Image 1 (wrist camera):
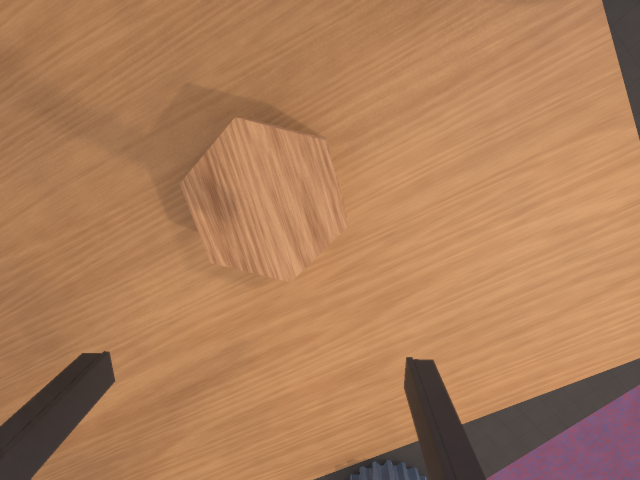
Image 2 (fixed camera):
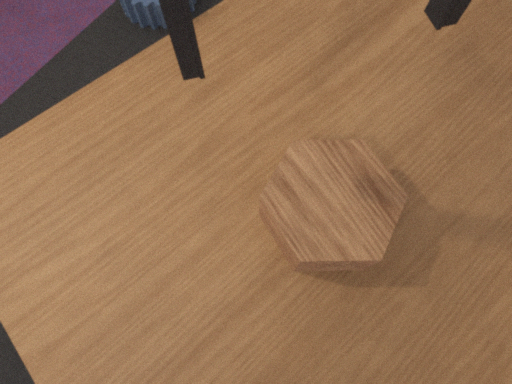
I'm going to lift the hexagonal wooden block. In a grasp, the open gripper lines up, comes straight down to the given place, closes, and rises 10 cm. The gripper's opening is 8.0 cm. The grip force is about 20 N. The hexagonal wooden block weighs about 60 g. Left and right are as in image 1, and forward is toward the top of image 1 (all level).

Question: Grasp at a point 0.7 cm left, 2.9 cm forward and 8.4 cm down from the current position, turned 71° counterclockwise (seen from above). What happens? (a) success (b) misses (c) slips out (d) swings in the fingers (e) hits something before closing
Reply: a
